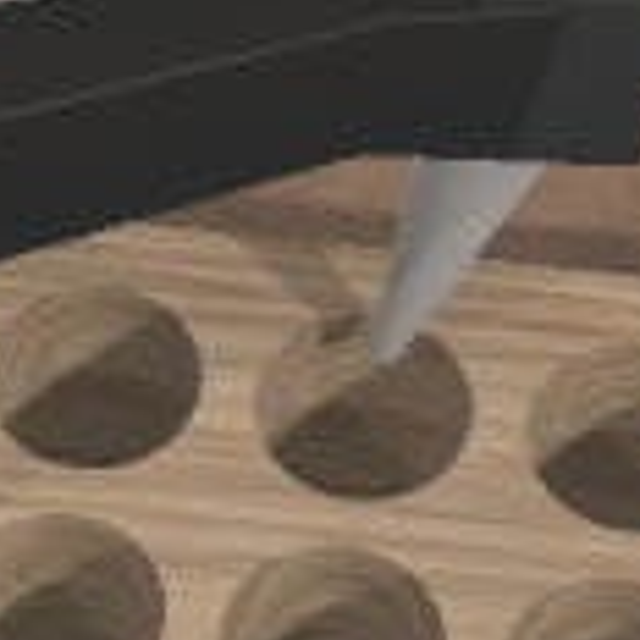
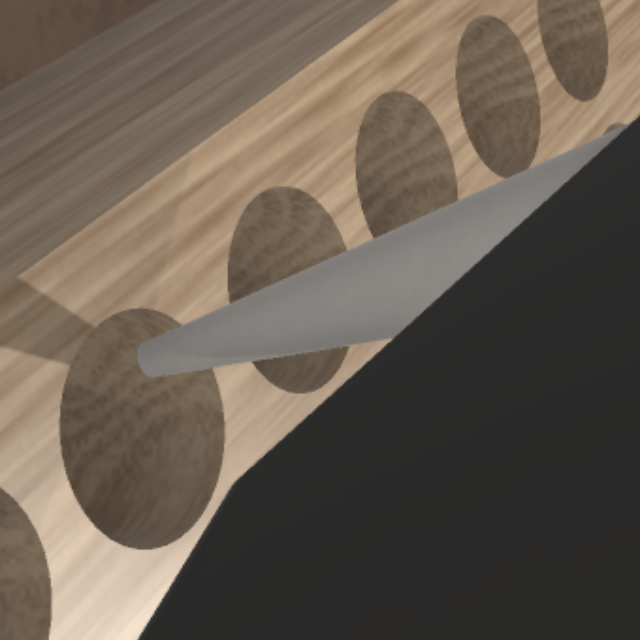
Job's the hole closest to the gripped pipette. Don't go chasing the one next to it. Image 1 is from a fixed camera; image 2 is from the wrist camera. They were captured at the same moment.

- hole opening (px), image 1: [363, 406]
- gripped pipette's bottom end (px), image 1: [384, 347]
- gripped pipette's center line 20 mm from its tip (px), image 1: [462, 185]
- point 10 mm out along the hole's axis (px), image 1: [368, 330]
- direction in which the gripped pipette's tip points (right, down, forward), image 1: [-0.20, 0.54, 0.82]
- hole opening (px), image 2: [147, 427]
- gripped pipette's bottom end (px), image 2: [147, 360]
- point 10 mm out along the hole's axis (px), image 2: [274, 411]
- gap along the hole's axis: 1 mm
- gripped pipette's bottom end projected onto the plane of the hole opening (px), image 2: [130, 362]
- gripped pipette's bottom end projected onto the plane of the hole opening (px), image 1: [384, 357]
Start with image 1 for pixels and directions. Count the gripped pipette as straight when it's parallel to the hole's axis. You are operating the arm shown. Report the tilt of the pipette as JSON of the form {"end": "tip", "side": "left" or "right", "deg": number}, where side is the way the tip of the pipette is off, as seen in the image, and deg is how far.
{"end": "tip", "side": "left", "deg": 13.0}
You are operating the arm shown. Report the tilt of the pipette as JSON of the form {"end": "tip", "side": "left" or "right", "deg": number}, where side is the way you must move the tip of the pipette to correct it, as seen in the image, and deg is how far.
{"end": "tip", "side": "right", "deg": 13.0}
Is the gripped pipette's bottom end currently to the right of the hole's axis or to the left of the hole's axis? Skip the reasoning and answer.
right
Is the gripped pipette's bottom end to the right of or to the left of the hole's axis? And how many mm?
right, 1 mm
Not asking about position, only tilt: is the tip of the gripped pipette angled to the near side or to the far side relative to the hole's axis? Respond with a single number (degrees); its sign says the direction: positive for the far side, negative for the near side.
-2.8
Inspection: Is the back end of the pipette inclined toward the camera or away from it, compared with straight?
The back end is inclined 2.8° away from the camera.
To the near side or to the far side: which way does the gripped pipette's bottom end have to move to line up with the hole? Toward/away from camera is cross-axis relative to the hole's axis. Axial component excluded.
near side
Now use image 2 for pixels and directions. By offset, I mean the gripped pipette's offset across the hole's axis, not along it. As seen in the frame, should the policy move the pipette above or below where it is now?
Below
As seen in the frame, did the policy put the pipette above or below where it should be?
Above
